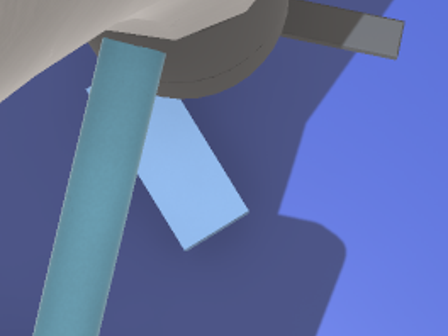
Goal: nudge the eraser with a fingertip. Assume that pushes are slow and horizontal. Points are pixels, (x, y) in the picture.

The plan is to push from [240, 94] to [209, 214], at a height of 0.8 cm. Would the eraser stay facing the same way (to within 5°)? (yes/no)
no

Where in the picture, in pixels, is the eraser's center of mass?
[168, 152]
